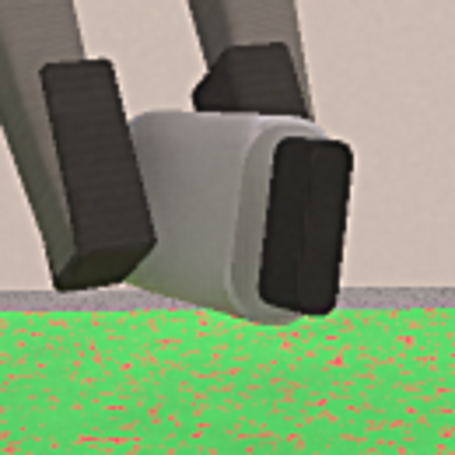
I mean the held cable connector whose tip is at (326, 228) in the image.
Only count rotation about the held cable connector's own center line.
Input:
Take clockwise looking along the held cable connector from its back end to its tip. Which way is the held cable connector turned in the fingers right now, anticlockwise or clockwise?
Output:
anticlockwise
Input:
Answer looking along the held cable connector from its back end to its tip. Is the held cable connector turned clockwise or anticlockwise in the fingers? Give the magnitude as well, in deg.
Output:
anticlockwise, 13°
